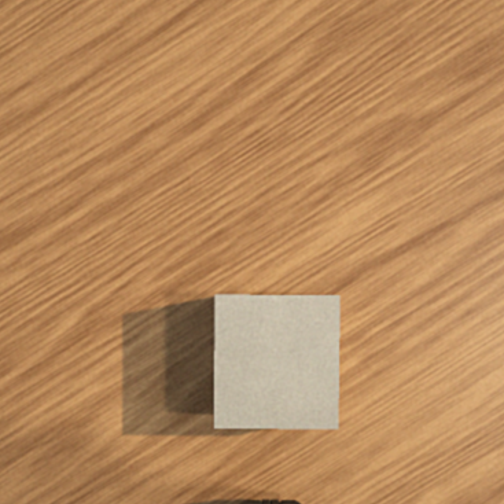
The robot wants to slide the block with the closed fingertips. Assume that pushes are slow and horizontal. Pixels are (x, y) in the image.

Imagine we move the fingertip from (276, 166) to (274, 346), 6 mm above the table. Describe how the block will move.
It slides along with almost no turn.
